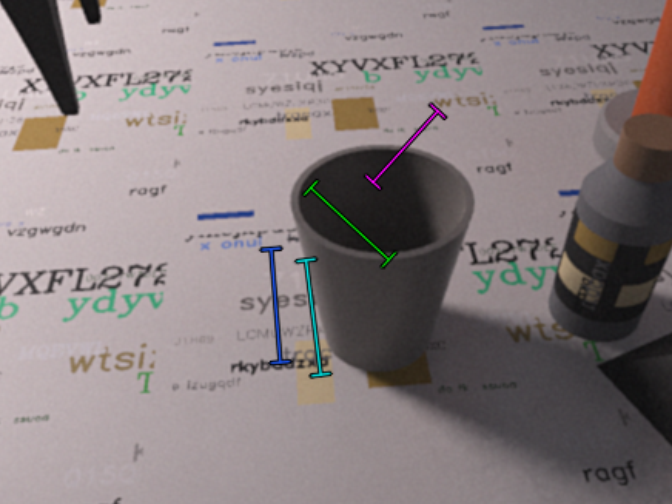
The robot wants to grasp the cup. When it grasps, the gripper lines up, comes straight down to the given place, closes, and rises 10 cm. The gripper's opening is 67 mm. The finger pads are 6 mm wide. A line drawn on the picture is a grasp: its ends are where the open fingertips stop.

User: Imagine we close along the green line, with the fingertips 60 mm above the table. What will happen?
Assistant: It's held firmly, and lifts cleanly.
